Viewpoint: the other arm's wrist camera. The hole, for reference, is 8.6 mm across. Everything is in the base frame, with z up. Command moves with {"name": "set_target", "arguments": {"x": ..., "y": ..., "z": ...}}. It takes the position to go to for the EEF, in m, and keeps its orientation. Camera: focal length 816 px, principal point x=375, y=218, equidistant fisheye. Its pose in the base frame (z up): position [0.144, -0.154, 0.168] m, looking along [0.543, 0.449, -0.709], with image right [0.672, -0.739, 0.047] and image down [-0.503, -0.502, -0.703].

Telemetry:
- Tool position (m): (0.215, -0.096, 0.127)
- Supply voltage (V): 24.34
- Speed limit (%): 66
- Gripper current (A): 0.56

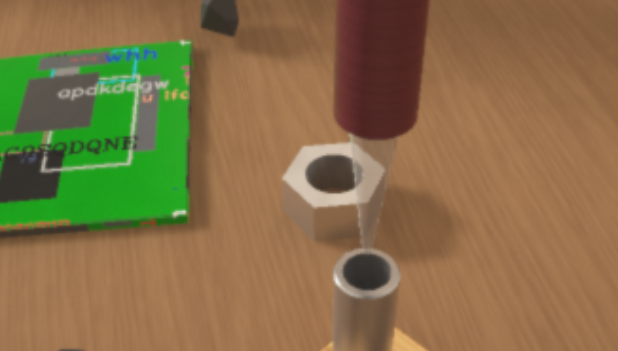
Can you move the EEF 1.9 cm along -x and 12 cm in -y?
{"name": "set_target", "arguments": {"x": 0.196, "y": -0.216, "z": 0.127}}

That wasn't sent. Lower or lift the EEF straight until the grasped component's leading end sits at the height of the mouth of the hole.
{"name": "set_target", "arguments": {"x": 0.215, "y": -0.096, "z": 0.122}}

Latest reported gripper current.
0.56 A
